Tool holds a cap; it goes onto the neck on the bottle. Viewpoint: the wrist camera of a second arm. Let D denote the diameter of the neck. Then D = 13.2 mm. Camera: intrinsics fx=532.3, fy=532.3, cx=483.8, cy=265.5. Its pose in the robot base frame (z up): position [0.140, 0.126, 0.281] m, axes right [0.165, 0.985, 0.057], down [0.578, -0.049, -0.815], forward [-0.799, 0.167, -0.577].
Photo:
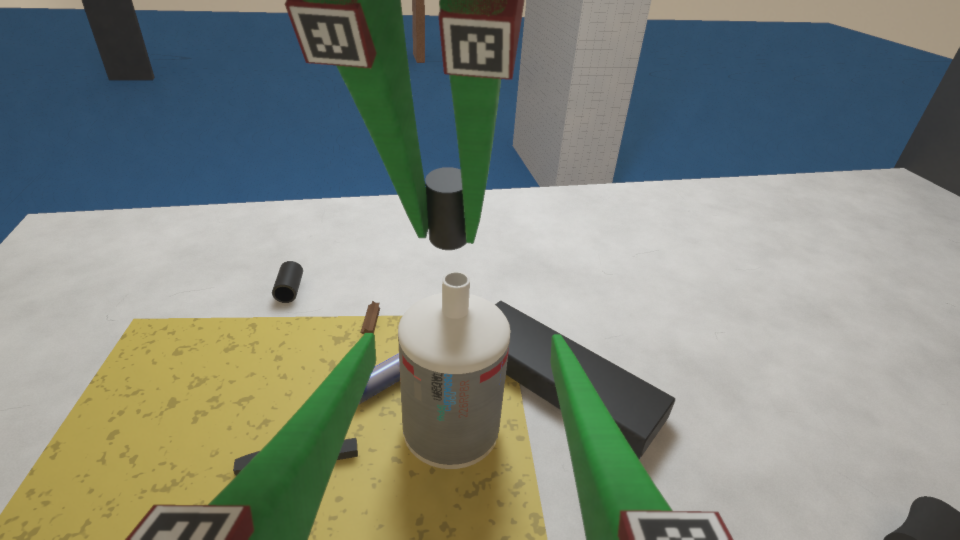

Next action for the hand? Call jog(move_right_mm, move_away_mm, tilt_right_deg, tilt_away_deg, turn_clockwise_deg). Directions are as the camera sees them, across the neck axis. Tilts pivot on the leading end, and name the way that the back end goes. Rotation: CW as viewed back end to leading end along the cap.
jog(3.8, 5.2, 2, 8, 0)
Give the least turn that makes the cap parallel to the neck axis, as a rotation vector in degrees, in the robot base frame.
[-3, -8, 0]
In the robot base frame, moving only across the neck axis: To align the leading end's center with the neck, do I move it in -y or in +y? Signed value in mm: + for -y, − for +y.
-4
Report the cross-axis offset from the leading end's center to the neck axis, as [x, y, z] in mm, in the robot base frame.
[-4.6, 4.4, 0.0]
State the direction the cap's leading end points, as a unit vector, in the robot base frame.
[-0.14, 0.06, -0.99]
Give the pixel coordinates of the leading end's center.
[449, 237]
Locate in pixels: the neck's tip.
[456, 279]
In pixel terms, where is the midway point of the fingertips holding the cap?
[448, 230]
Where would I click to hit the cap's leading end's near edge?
[448, 250]
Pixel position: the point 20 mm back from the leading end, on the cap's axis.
[448, 200]
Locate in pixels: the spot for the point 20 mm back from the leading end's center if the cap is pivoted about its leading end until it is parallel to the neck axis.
[450, 196]
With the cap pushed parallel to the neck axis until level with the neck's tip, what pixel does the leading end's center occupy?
[448, 285]
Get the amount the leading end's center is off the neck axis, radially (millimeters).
6
